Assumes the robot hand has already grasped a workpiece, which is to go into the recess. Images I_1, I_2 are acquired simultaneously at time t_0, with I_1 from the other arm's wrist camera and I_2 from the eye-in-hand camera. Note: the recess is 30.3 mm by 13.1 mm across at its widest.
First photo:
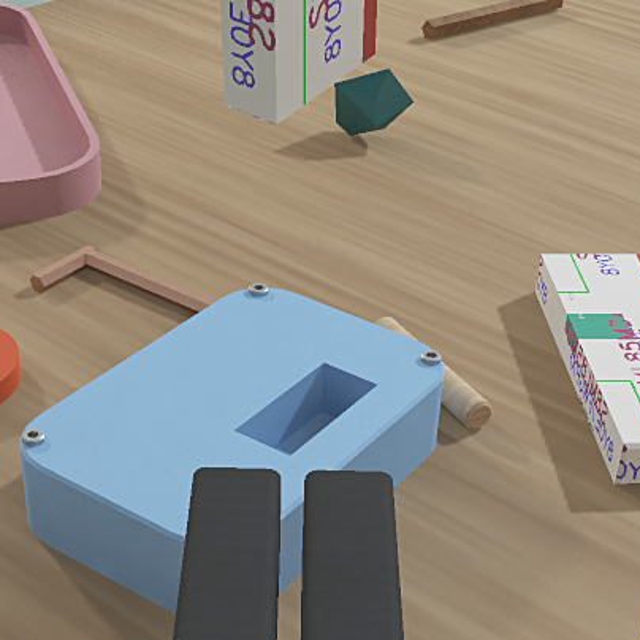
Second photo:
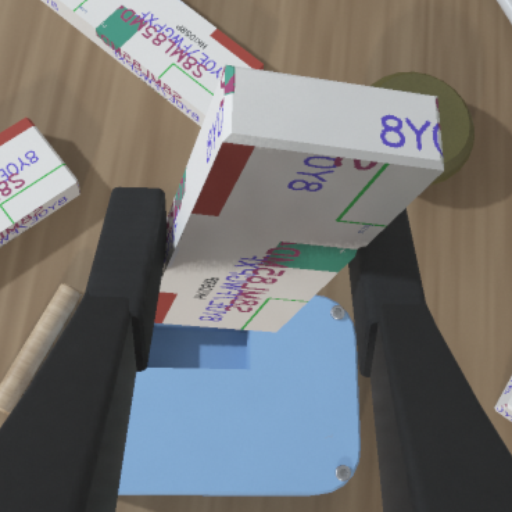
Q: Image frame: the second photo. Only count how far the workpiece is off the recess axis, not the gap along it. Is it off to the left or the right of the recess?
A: right
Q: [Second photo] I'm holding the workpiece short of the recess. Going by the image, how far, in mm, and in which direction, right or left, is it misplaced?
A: 0.9 mm, right
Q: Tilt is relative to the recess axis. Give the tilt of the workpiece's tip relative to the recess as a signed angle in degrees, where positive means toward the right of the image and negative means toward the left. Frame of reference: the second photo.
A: -8°
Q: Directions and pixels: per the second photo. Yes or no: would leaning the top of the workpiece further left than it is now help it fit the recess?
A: yes
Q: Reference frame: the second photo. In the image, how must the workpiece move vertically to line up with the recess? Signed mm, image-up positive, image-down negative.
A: +3.7 mm
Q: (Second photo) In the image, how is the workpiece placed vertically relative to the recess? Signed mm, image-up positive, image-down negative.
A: -3.7 mm
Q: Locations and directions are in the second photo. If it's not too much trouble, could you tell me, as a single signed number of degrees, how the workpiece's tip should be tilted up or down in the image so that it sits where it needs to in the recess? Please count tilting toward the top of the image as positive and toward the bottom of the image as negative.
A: +3°
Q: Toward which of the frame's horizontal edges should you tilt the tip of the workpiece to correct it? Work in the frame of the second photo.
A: Toward the top edge
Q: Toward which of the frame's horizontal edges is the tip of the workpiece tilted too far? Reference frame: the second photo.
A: Toward the bottom edge
